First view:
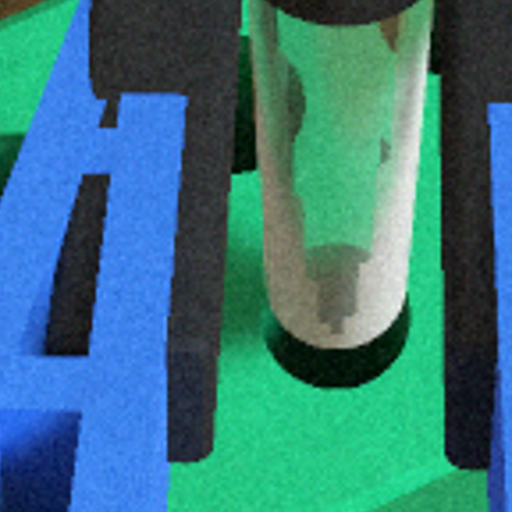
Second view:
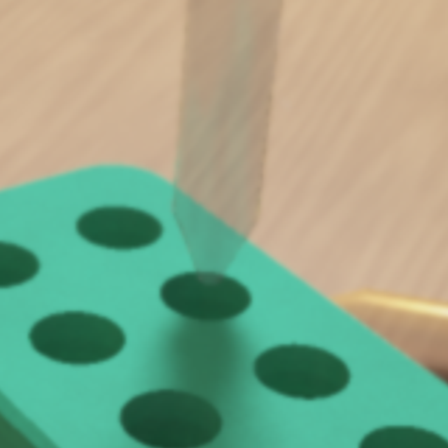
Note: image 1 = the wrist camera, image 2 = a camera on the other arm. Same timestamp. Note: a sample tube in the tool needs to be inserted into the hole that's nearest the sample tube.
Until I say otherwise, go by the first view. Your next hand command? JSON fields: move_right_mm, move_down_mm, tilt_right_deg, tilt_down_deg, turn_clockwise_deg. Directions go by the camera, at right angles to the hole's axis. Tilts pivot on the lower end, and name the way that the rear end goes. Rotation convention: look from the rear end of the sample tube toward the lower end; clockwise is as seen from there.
{"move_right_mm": 0.0, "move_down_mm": -0.3, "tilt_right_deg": 0, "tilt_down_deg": 0, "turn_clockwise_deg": 0}
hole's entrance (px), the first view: (335, 316)
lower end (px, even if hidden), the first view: (335, 312)
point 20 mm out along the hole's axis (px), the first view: (337, 248)
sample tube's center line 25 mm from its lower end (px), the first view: (337, 223)
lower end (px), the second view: (209, 279)
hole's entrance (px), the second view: (205, 295)
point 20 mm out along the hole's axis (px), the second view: (218, 155)
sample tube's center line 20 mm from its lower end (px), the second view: (222, 137)
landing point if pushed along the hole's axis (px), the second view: (208, 295)
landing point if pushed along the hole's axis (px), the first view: (335, 320)
